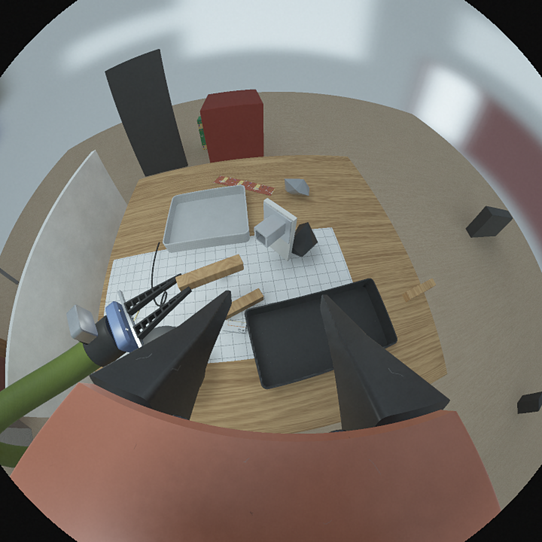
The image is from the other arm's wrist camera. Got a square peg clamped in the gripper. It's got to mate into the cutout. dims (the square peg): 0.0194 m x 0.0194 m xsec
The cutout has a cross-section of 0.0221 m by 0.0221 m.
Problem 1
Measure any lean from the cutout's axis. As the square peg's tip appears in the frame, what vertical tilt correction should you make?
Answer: Tip tilted up
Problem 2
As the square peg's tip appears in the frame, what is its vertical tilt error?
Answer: Tip tilted down
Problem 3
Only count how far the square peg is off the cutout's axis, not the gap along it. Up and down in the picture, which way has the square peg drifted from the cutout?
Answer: Down
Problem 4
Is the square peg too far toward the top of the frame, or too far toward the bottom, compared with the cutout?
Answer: Too far toward the bottom
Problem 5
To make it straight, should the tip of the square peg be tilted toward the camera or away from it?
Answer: The tip should be tilted 5° away from the camera.
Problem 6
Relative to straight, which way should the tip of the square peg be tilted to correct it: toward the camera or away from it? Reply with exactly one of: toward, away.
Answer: away
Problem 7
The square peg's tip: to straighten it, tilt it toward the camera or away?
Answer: Away, by 5°.
